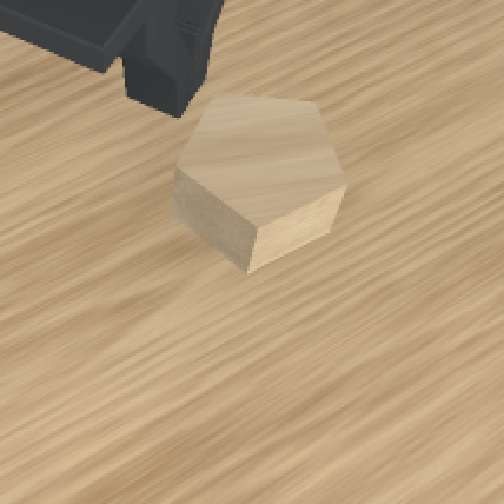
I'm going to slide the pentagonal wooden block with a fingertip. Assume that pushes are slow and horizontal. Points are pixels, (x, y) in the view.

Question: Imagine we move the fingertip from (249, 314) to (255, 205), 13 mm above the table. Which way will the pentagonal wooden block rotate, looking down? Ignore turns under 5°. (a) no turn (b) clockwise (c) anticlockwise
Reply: a
